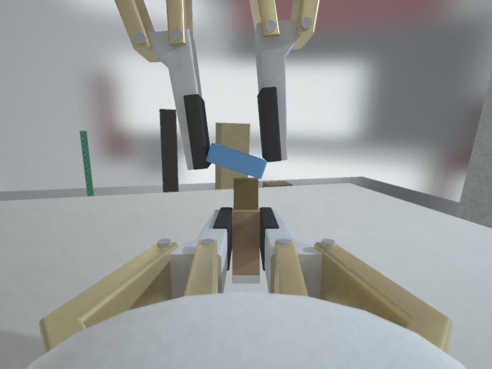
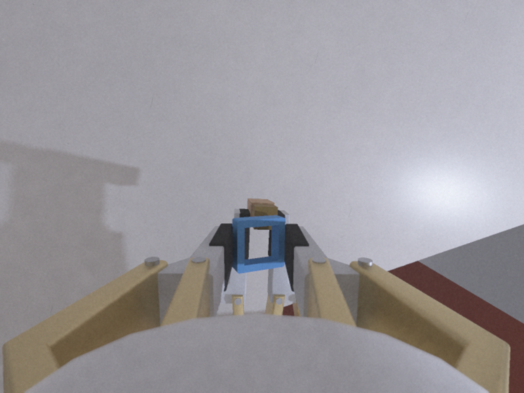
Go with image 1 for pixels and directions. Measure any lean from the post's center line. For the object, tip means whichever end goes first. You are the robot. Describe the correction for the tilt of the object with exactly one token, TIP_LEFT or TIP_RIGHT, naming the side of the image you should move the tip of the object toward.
TIP_RIGHT
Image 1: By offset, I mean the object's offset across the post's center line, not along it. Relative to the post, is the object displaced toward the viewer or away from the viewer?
Toward the viewer
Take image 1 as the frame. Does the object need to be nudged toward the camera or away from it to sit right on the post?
Away from it
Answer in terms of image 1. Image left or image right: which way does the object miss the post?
Image left
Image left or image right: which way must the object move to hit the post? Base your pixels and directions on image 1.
Image right
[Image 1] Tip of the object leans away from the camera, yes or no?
Yes
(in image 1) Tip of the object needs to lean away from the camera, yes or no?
No
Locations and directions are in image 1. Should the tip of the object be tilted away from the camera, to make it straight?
No
